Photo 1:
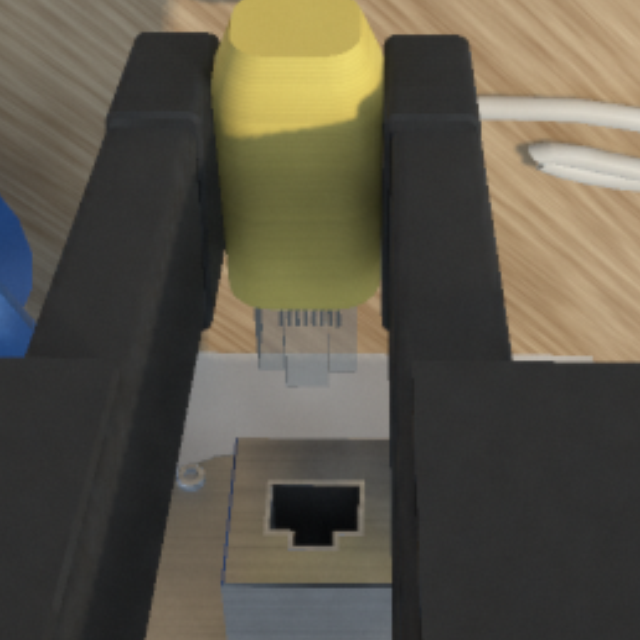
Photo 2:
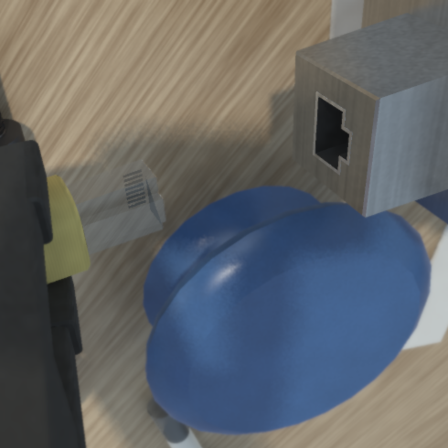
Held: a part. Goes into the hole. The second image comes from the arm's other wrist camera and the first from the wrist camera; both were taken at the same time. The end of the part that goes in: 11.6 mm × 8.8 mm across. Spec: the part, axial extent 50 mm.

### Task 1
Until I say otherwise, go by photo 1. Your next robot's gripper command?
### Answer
It's lined up and straight, so push it straight in.
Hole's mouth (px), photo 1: [314, 507]
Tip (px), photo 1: [309, 350]
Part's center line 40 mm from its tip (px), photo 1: [299, 98]
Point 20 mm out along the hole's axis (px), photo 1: [311, 418]
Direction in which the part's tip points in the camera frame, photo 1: [-0.01, 0.78, 0.62]
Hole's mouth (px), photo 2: [328, 133]
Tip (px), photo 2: [153, 194]
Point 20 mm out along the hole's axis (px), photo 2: [223, 169]
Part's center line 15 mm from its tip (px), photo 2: [74, 221]
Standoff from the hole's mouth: 33.3 mm
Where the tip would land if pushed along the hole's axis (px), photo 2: [328, 133]
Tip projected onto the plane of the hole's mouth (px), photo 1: [314, 507]
